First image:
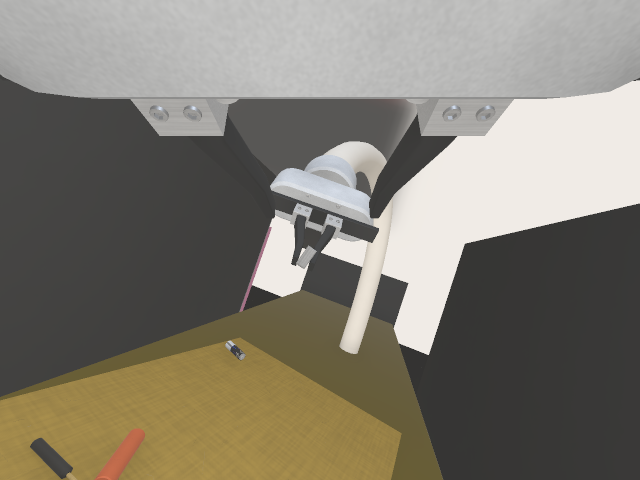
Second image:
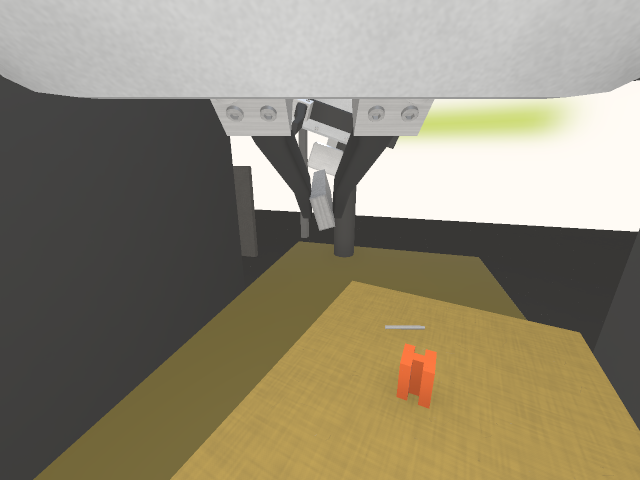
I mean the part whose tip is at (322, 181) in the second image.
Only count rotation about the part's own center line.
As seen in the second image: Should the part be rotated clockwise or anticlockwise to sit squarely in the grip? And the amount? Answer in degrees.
16.3° clockwise
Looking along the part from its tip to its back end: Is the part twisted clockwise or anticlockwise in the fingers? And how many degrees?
16.3° clockwise
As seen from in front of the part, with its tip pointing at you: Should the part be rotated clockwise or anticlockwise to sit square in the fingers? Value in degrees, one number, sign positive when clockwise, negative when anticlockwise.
-16.3
